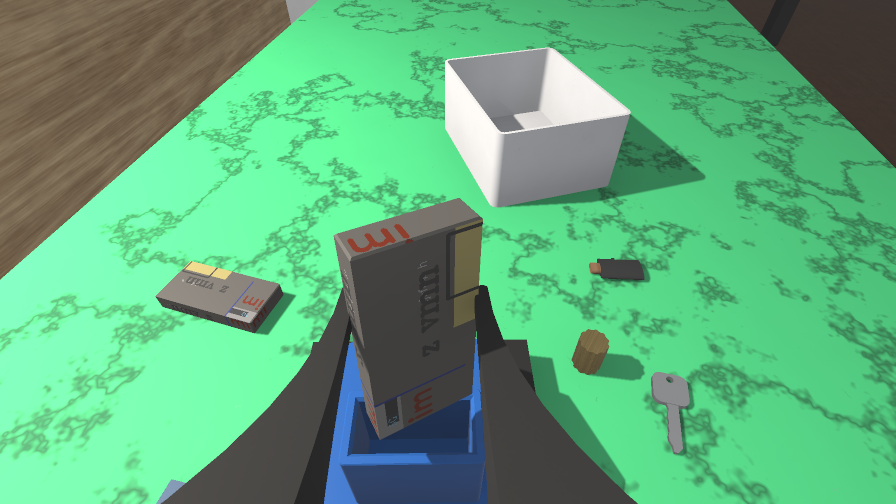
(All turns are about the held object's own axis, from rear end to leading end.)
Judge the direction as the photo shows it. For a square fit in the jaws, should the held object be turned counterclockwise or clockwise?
Clockwise

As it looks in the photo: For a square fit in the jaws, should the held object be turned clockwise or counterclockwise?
Clockwise

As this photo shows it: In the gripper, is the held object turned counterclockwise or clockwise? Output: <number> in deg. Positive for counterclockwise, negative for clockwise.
29

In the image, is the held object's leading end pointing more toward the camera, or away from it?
Away
